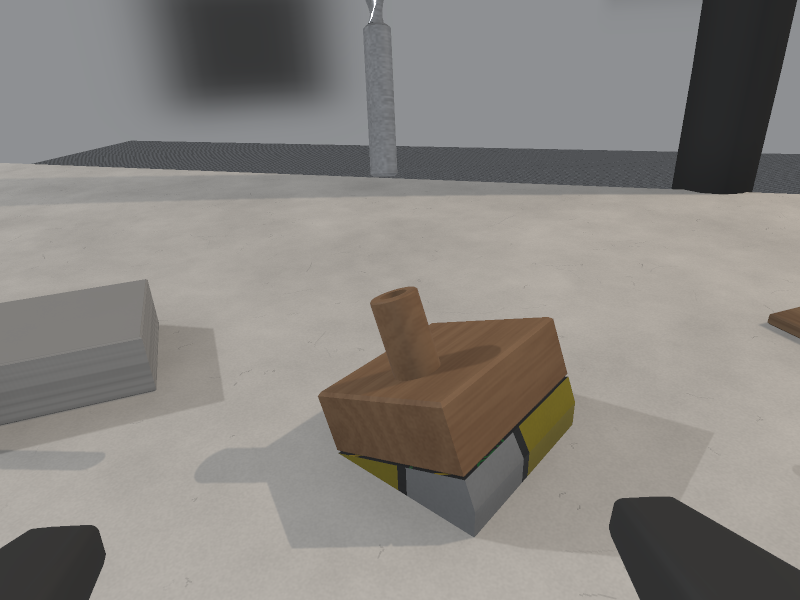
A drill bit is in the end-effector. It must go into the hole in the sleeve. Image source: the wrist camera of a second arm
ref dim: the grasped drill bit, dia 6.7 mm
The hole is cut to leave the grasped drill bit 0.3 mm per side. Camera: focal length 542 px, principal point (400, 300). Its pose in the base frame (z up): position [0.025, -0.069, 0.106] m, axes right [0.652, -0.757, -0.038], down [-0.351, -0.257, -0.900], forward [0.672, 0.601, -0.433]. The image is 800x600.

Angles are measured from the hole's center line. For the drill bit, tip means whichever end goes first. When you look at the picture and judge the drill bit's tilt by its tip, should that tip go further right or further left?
The tip should go further right.
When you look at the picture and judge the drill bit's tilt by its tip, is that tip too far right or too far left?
The tip is too far left.
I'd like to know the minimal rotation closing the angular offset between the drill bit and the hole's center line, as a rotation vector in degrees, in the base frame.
[-10, -11, 4]
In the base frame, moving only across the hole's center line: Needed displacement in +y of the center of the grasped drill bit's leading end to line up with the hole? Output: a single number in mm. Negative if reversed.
4
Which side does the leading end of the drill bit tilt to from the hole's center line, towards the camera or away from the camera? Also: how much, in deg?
Towards, 1°
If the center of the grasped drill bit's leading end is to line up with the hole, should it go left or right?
Left
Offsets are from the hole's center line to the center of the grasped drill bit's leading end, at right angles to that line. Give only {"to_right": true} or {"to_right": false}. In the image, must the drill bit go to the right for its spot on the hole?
{"to_right": false}
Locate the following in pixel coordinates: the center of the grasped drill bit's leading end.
(384, 176)
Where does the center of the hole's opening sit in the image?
(393, 294)
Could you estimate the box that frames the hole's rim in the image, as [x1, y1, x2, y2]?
[380, 289, 406, 299]
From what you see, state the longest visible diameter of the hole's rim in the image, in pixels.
28 px
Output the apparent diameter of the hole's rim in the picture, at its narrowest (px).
5 px
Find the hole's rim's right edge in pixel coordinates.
(406, 290)
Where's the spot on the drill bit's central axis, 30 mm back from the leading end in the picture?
(377, 47)
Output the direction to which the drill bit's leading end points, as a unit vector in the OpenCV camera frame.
[0.05, 0.98, 0.18]
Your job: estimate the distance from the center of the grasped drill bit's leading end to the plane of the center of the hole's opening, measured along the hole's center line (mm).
29 mm
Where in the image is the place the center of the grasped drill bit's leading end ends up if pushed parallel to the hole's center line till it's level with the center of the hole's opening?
(417, 285)
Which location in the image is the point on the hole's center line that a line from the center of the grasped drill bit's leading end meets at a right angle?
(358, 184)
